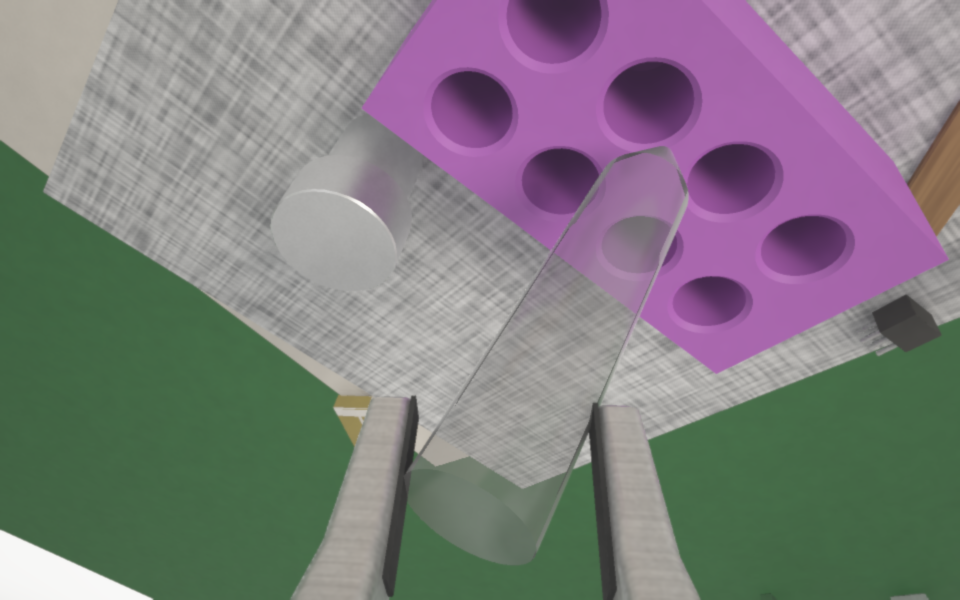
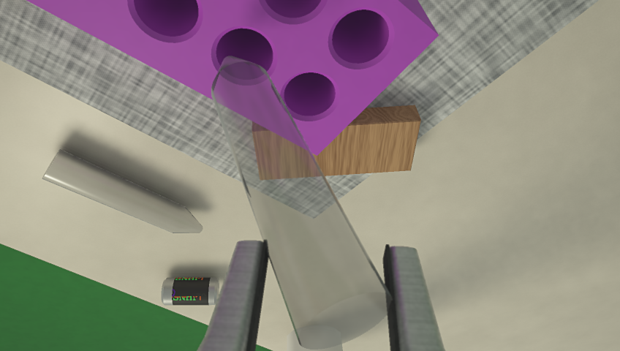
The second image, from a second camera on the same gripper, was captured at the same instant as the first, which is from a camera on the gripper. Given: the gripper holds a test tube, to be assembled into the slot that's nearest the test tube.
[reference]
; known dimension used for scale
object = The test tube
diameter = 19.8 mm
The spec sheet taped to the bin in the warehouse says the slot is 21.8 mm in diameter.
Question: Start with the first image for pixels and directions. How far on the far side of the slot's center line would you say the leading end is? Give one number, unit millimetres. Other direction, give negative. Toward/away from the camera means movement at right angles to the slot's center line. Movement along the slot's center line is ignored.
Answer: 6.2
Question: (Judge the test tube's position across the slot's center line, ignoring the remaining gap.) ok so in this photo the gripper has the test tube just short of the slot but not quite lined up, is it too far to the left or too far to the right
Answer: too far to the right
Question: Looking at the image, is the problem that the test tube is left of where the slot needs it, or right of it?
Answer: It's right of it.
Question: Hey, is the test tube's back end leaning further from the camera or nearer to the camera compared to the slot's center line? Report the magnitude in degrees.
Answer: Nearer, 5 degrees
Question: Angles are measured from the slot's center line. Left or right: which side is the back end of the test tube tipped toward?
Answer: Left
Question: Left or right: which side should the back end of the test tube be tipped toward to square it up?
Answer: Right
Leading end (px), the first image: (662, 155)
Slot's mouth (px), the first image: (648, 107)
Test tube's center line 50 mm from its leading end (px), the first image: (593, 283)
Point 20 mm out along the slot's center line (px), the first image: (650, 150)
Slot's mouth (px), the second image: (244, 57)
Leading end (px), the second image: (229, 62)
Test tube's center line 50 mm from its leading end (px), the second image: (270, 152)
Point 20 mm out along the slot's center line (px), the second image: (242, 86)
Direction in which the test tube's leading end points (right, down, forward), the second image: [-0.35, -0.67, 0.65]
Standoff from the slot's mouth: 12.6 mm
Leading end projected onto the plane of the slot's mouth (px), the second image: (232, 44)
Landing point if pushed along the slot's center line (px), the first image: (660, 128)
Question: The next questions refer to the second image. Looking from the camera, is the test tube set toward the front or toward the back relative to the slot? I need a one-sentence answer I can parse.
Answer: It is set toward the front.
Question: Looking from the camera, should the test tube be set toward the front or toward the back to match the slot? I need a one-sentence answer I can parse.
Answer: It should be set toward the back.
